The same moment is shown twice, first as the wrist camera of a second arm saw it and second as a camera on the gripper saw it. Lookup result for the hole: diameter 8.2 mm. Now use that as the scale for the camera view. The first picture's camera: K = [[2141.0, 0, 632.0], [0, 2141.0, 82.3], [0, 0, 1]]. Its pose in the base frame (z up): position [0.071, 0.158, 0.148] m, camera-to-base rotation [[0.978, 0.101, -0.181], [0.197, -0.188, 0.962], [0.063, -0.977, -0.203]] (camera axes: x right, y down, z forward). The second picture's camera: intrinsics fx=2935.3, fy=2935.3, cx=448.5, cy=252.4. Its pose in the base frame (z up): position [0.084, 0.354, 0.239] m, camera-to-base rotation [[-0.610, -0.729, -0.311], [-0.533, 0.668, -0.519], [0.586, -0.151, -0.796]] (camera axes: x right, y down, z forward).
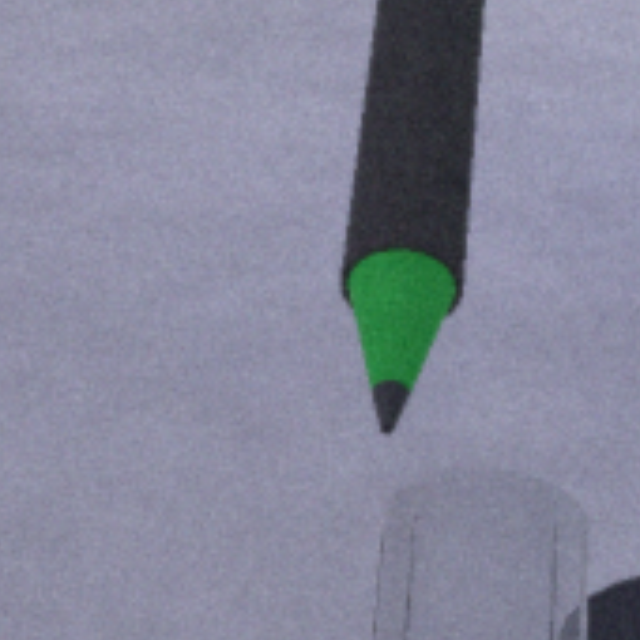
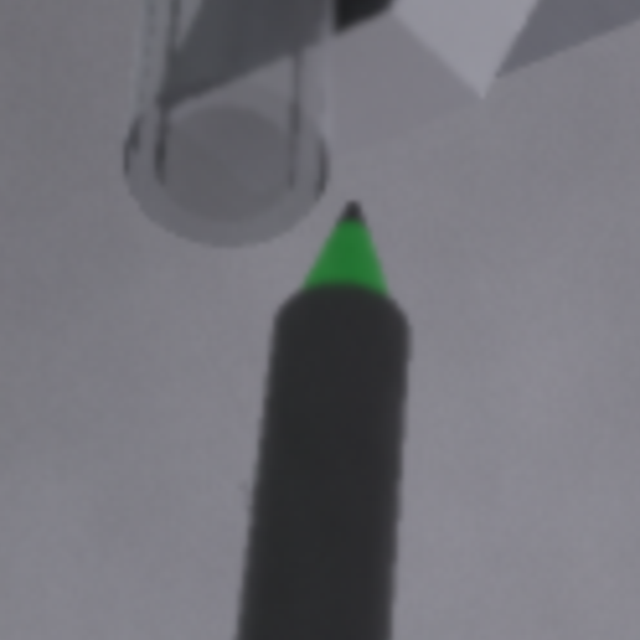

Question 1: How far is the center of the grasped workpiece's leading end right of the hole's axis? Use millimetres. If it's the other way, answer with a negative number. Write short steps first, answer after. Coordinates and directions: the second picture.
Leading end at (353, 206), hole at (225, 164)
Gap along the axis ≈ 3.2 mm
Pushed straight in, it lands at (353, 174)
Its miss has a component of 128.2 px right
Scale that way ≈ 17.33 px/mm
Offset = 128.2 / 17.33 = 7.4 mm
So: 7.4

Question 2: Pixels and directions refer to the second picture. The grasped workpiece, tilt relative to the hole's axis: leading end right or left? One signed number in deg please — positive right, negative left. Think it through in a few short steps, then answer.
Leading end at (353, 206)
30 mm back along its center line: (318, 587)
If it were straight, that would be at (349, 565)
The difference has a component of 29.2 px left
At about 20.42 px/mm, that's 29.2 / 20.42 = 1.4 mm
Its back end leans asin(1.4 / 30) = 3° that way, so its leading end points right
So: 3

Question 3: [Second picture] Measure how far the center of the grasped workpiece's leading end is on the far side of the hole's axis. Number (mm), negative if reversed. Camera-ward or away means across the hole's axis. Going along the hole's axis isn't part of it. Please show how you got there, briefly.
The second picture: leading end at (353, 206), hole at (225, 164)
The first picture: leading end at (386, 430), hole at (485, 527)
Let g be the gap along the axis, d the offset away from the second picture's camera, and s the offset to the right in the second picture
s ≈ 7.4 mm
In the second picture it looks 1.8 mm out along the axis: 0.57 g + 0.82 d - 0.03 s = 1.8
In the first picture it looks 5.1 mm out along the axis: 0.84 g - 0.41 d + 0.34 s = 5.1
Solving: g = 3.2 mm, d = 0.2 mm
So: 0.2

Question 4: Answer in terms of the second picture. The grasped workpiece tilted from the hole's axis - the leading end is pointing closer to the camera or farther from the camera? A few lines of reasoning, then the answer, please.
Leading end at (353, 206)
30 mm back along its center line: (318, 587)
If it were straight, that would be at (349, 565)
The difference has a component of 24.4 px farther from the camera
At about 15.03 px/mm, that's 24.4 / 15.03 = 1.6 mm
Its back end leans asin(1.6 / 30) = 3° that way, so its leading end points closer to the camera
So: Closer
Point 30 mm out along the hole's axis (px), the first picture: (506, 141)
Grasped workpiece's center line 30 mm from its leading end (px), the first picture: (423, 79)
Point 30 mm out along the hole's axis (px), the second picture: (200, 512)
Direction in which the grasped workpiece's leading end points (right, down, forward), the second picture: [0.03, -0.64, 0.77]
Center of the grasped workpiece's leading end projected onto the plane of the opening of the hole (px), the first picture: (382, 477)
